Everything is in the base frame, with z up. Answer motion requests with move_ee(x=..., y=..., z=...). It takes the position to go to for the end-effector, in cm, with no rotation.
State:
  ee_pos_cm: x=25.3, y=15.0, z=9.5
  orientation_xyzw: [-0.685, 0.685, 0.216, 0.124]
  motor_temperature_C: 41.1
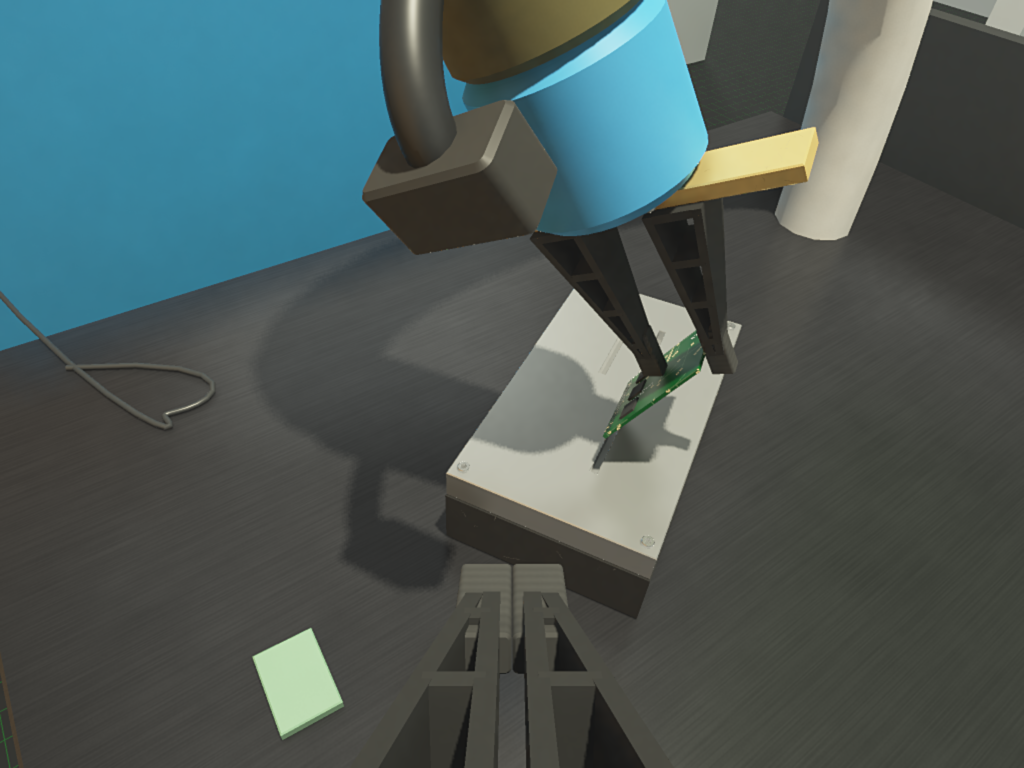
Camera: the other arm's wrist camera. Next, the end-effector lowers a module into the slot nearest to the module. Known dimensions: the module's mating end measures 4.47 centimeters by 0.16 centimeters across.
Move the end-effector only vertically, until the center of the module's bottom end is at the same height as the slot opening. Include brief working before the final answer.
Now at x=25.3, y=15.0, z=9.5
Move by x=0.0, y=0.0, z=-1.5
x: 25.3 + 0.0 = 25.3
y: 15.0 + 0.0 = 15.0
z: 9.5 - 1.5 = 8.0
Final answer: move_ee(x=25.3, y=15.0, z=8.0)

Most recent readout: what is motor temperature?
41.1 C
